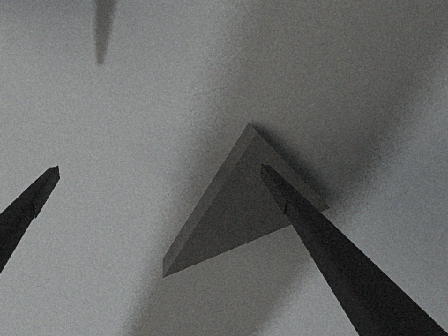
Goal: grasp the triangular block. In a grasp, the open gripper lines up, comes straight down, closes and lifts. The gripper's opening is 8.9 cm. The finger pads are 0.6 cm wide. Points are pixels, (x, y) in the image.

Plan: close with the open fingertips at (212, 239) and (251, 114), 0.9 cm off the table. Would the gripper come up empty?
Yes
